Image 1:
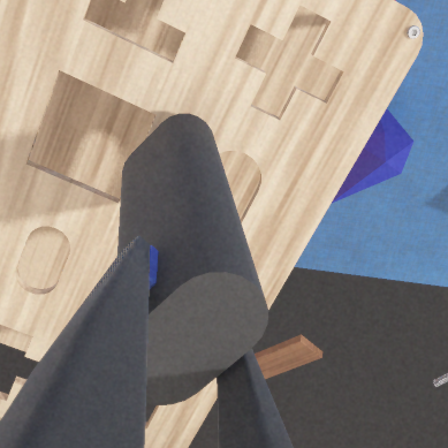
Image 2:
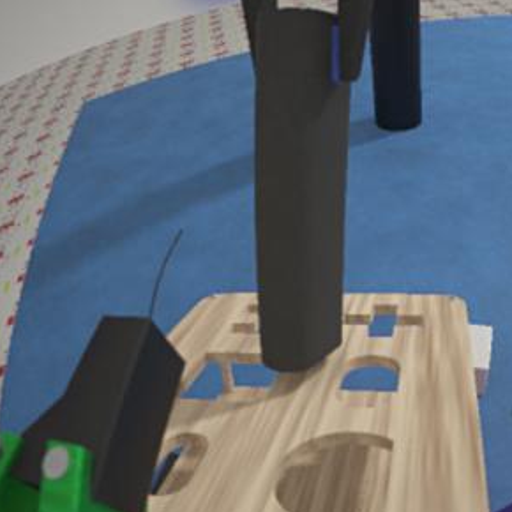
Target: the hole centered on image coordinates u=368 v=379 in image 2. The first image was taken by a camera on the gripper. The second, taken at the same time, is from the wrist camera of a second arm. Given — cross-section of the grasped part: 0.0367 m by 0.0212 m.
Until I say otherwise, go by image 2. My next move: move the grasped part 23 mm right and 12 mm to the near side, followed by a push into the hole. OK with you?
No. Tilt the grasped part's rear end 4 degrees left, pivoting on its leading end. Twist it 21 degrees counterclockwise, as seen from its rear end. Then make that move, and guide it straight in.
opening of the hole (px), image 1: (222, 198)
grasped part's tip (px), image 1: (168, 159)
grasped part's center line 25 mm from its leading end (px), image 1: (171, 185)
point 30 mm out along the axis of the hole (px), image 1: (226, 229)
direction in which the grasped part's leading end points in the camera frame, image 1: [-0.08, -0.51, 0.86]
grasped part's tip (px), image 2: (302, 349)
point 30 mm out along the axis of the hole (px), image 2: (365, 300)
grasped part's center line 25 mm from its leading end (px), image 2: (301, 284)
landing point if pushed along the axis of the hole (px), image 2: (304, 367)
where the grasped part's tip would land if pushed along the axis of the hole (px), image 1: (168, 153)
